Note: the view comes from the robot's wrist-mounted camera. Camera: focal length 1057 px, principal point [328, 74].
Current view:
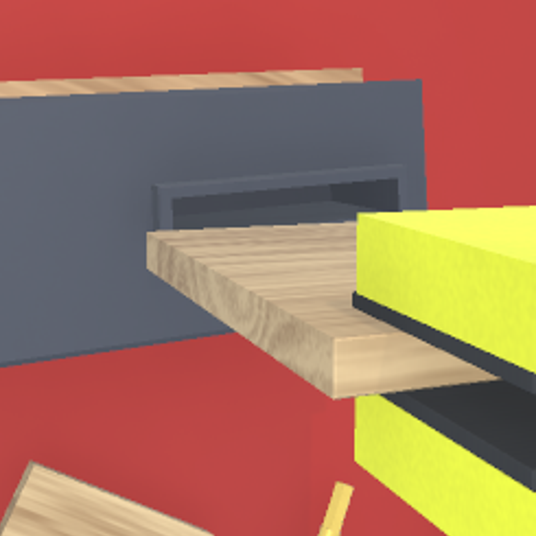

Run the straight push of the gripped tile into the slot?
Not yet. Roll the gripped tile 3° anticlockwise, as seen from its back end. Move the gripped tile 6.6 mm toward the top of the picture and 6.2 mm away from the viewer. Then slide it straight in.

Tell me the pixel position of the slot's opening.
[291, 206]

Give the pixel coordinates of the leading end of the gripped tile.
[273, 242]

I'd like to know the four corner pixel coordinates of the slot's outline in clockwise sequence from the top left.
[171, 198], [397, 178], [399, 213], [173, 237]

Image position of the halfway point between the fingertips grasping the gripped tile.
[446, 325]

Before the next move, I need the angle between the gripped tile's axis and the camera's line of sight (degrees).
22

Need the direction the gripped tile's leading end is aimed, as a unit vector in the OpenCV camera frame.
[-0.39, 0.00, 0.92]

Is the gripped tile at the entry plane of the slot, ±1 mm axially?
no

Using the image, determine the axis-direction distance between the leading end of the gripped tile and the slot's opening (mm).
10.8

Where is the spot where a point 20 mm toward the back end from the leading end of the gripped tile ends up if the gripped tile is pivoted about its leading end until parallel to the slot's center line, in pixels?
[326, 259]

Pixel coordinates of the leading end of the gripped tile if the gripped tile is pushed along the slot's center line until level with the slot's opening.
[249, 235]

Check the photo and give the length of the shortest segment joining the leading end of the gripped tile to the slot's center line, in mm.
9.1

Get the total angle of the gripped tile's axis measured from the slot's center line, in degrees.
3
